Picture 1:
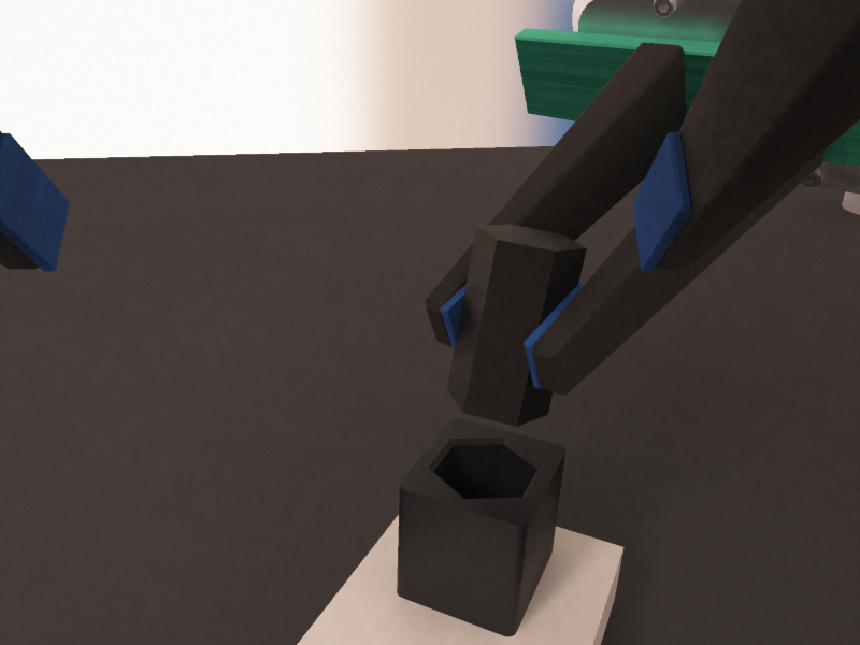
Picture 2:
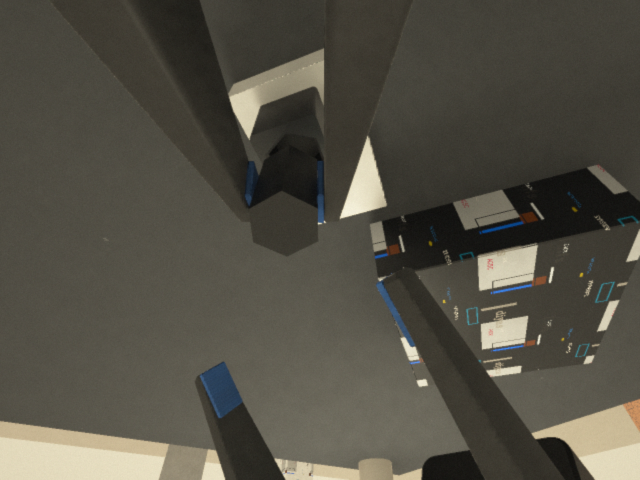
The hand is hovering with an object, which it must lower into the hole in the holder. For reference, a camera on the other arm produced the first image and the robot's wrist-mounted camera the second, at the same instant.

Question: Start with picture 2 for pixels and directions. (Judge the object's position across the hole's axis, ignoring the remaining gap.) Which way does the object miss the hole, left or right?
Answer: left

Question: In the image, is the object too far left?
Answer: Yes

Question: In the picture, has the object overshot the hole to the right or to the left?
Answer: It has overshot to the left.

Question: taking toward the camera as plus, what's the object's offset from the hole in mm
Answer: +2.3 mm

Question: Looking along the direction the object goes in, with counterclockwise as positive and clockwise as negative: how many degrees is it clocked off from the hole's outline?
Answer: -19°

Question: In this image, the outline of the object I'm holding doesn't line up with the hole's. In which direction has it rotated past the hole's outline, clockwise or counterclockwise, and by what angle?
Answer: Clockwise, 19°.

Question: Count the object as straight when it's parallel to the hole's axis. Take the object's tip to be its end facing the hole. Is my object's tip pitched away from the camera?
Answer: Yes.
